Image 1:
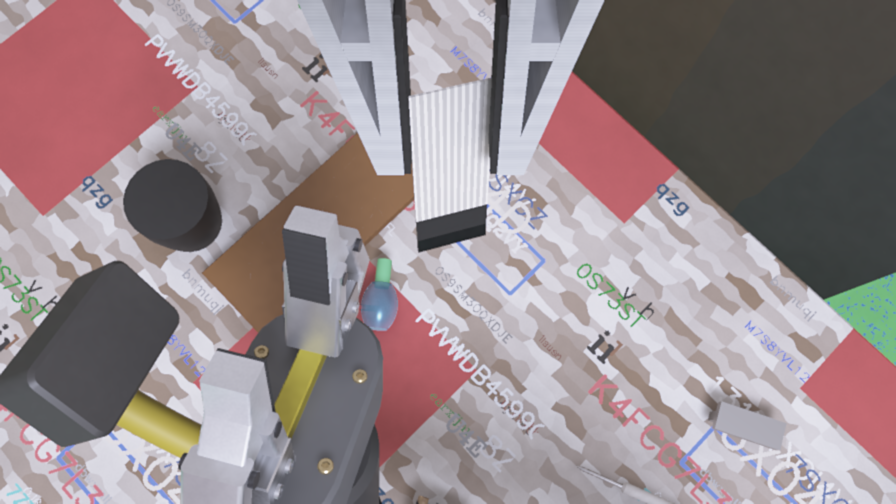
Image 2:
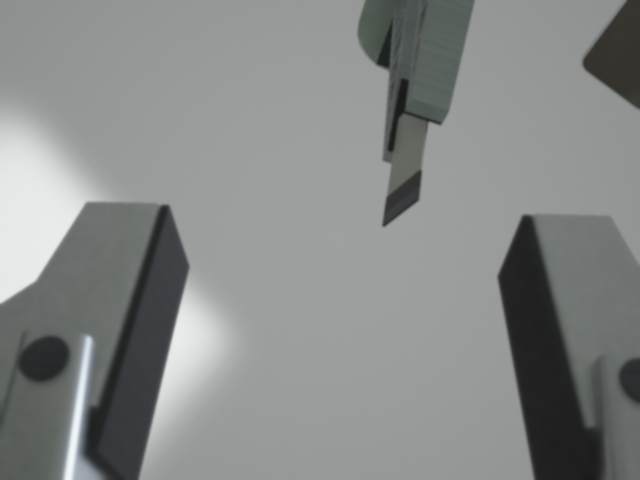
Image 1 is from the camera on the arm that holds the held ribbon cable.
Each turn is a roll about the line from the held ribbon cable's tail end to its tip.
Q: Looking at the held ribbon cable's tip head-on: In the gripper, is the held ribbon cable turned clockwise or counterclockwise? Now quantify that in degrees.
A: clockwise, 18 degrees

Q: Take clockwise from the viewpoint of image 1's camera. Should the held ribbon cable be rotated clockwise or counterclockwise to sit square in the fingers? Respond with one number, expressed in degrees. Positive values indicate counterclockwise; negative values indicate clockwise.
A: -18

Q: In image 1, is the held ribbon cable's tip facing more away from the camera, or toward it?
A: away

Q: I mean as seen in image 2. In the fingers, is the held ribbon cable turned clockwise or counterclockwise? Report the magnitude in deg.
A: clockwise, 18 degrees

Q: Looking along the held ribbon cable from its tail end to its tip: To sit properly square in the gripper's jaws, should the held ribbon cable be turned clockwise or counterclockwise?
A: clockwise
